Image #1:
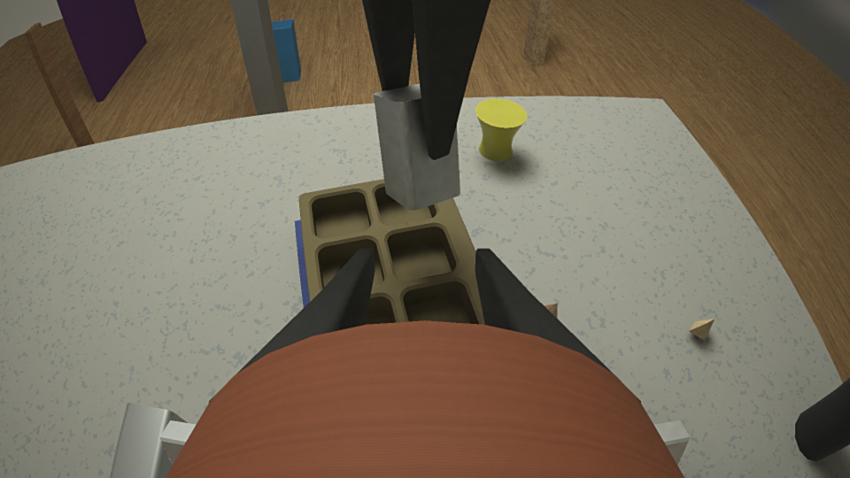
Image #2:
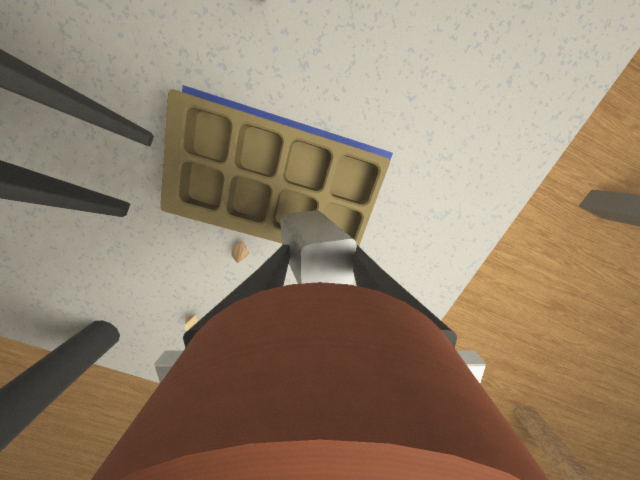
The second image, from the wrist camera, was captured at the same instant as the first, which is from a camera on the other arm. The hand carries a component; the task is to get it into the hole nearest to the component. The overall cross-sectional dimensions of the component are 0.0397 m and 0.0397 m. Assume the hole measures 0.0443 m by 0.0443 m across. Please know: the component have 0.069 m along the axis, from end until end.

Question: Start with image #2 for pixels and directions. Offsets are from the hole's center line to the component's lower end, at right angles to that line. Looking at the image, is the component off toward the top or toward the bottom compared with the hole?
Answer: It's off toward the bottom of the image.

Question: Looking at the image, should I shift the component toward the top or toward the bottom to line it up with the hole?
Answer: Shift it toward the top of the image.

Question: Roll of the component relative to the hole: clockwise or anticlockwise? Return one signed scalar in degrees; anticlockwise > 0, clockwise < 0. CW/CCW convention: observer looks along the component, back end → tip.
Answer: 16

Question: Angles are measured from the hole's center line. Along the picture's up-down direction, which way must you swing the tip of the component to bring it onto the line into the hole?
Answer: Downward

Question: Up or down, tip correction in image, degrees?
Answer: Down 5°

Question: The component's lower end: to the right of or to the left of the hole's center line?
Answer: Right

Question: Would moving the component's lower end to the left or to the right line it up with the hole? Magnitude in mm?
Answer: 11.6 mm left

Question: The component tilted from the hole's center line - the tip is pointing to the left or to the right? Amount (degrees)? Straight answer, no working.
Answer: 20 degrees left

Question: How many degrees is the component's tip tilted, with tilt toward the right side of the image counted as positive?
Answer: -20°
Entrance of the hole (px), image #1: [421, 250]
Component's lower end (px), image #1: [422, 192]
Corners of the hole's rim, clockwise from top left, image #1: [385, 233], [441, 223], [459, 268], [397, 281]
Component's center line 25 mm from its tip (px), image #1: [419, 157]
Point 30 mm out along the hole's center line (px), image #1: [421, 222]
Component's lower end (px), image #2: [302, 231]
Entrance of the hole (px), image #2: [294, 213]
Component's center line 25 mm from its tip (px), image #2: [310, 242]
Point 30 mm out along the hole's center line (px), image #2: [291, 220]
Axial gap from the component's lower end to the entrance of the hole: 44.7 mm
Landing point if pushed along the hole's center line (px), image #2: [305, 220]
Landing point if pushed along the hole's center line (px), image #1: [421, 235]
